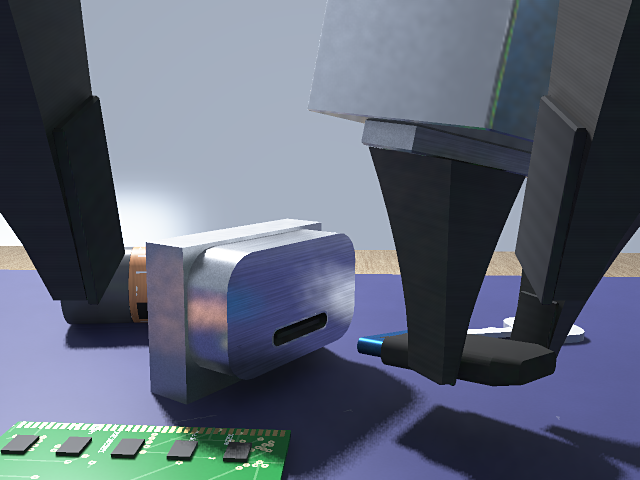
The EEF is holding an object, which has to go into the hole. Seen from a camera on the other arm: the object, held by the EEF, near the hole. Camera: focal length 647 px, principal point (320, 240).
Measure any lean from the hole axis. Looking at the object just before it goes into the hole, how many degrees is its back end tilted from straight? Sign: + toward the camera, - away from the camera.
+6°
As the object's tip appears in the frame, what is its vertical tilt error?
Tip tilted down
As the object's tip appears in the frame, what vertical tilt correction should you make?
Tip tilted up
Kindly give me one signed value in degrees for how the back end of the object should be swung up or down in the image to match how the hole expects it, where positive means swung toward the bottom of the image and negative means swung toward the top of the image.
+2°
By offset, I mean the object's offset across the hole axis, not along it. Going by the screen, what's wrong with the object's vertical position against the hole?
It's high
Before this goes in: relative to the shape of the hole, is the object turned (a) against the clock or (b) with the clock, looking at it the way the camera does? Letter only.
b
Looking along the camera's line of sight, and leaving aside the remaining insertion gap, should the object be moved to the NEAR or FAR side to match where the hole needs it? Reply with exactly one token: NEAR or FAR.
NEAR
